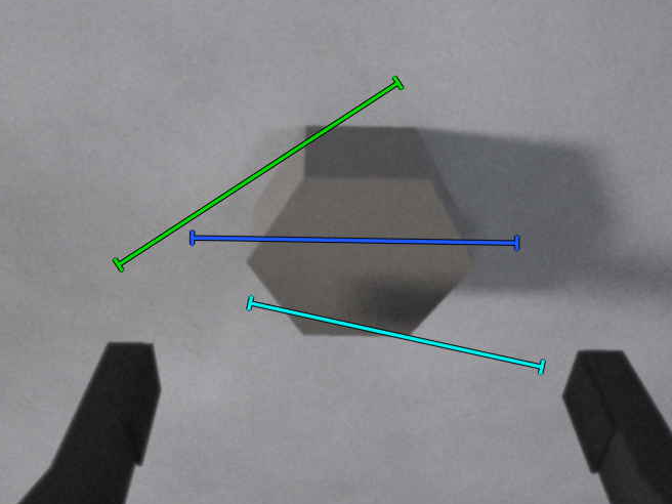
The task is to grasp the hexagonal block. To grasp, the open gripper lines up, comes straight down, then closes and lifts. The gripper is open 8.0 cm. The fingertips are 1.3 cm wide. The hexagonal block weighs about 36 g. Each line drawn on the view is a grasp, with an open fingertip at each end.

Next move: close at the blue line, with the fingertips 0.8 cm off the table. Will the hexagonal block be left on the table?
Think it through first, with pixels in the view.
Open fingertips: (192, 237) and (516, 243)
Way in: clear.
The fingers overlap it by 1.6 cm from their tips.
Width at the pads: 5.0 cm
Once gripped, the pads press on it head-on.
Weight: about 36 g
Center of mass: (358, 233), 0.5 cm horizontally from the middle of where it's gripped
The pads can hold that.
Answer: No
